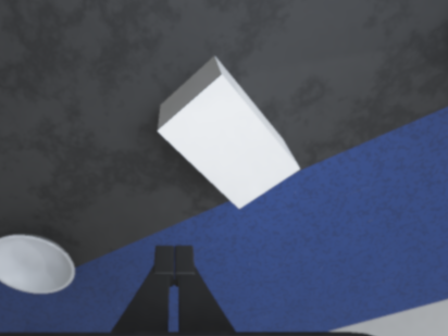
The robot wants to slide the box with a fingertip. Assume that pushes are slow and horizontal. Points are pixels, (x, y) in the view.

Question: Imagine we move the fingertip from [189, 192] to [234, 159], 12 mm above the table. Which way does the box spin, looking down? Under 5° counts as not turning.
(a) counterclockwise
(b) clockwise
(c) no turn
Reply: a
